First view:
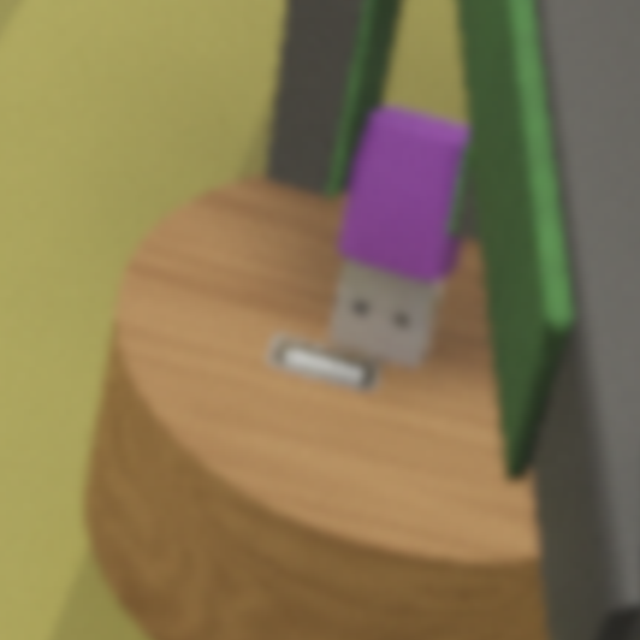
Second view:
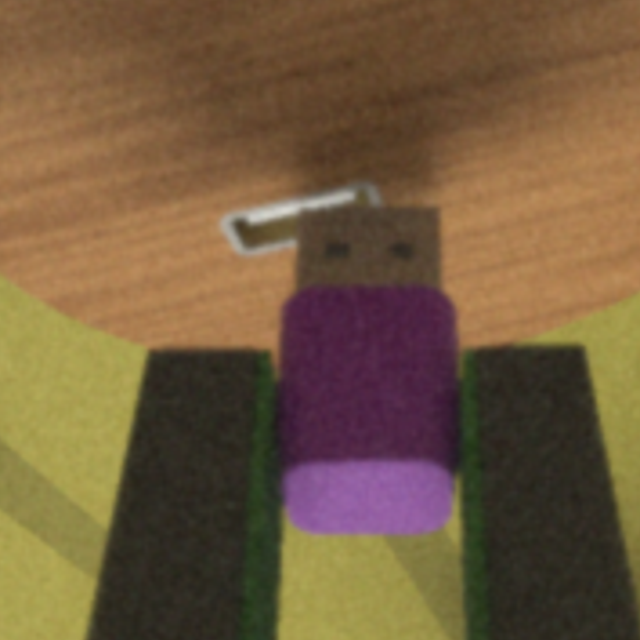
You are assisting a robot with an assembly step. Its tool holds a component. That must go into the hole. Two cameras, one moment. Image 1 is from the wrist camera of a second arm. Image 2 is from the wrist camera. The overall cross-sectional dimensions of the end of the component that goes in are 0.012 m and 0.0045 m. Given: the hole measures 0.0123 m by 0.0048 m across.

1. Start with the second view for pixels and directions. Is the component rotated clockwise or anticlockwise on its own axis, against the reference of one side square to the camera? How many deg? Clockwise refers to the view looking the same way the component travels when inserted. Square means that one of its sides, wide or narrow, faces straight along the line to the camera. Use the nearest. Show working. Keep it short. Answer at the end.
Across its tip, its midline runs from (299, 226) to (440, 224)
Square to the camera, that would run from (299, 223) to (440, 226)
So it's rolled about 2° anticlockwise
=> anticlockwise, 2°
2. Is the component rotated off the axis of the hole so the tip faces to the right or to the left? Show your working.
Tip at (370, 225)
20 mm back along its center line: (369, 401)
If it were straight, that would be at (399, 438)
The difference has a component of 26.5 px to the left
At about 12.63 px/mm, that's 26.5 / 12.63 = 2.1 mm
Its tail end leans asin(2.1 / 20) = 6° that way, so its tip points to the right
=> right
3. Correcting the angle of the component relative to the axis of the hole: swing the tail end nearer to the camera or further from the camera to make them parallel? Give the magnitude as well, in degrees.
further, 15°
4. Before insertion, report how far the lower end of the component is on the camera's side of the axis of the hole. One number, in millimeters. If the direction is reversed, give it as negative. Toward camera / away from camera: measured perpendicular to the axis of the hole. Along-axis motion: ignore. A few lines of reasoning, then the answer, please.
The second view: tip at (370, 225), hole at (304, 220)
The first view: tip at (378, 350), hole at (324, 363)
Let g be the gap along the axis, d the offset away from the second view's camera, and s the offset to the right in the second view
s ≈ 5.6 mm
In the second view it looks 1.0 mm out along the axis: 0.82 g + 0.57 d - 0.02 s = 1.0
In the first view it looks 3.2 mm out along the axis: 0.78 g - 0.61 d - 0.14 s = 3.2
Solving: g = 3.1 mm, d = -2.5 mm
=> 2.5
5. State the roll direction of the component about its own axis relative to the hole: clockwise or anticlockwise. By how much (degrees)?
clockwise, 12°
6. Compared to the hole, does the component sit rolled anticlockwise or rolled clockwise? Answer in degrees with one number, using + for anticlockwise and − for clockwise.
-12
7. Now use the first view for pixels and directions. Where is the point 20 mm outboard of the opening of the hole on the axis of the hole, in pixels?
(356, 236)
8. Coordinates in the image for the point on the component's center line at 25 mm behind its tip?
(417, 161)
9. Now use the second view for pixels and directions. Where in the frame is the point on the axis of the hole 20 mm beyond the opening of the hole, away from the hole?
(329, 426)
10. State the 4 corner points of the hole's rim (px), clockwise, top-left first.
(228, 220), (365, 187), (378, 219), (245, 250)
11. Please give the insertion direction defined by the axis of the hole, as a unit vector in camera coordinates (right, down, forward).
[-0.13, -0.95, 0.30]
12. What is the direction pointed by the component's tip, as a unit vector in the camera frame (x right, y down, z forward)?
[-0.02, -0.84, 0.54]
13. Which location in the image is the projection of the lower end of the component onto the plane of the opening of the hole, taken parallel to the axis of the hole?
(366, 194)
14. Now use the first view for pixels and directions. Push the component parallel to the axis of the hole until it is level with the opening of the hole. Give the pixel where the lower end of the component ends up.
(373, 369)
